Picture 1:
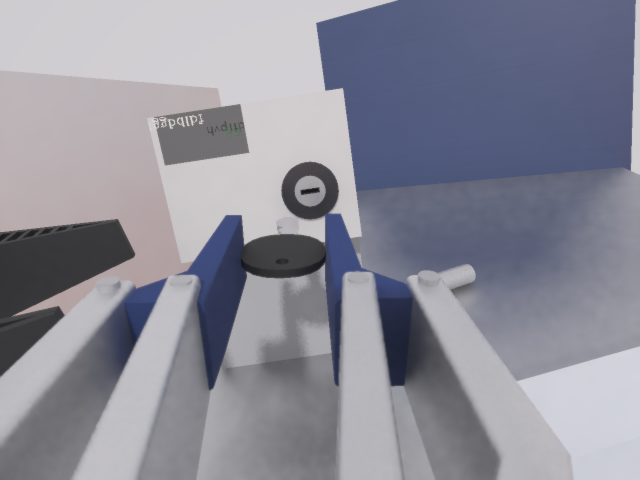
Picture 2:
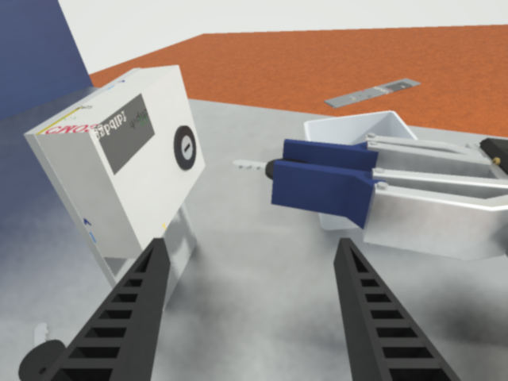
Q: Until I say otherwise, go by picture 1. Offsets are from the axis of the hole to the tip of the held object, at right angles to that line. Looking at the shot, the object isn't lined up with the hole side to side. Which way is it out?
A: Left
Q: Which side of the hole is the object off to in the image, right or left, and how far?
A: Left, 8.9 mm
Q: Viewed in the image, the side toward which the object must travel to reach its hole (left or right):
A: Right
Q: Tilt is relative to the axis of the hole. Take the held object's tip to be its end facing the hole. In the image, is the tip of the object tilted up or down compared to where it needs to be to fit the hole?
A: up
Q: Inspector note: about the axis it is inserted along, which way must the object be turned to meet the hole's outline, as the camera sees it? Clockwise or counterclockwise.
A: counterclockwise
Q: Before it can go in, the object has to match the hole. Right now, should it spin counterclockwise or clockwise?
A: counterclockwise
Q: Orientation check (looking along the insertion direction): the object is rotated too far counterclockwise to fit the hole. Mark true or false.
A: False
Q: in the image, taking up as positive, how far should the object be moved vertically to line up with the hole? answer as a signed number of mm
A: +7.1 mm
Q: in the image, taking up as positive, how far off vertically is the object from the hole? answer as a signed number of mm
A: -7.1 mm
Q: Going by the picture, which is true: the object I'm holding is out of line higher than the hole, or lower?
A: lower
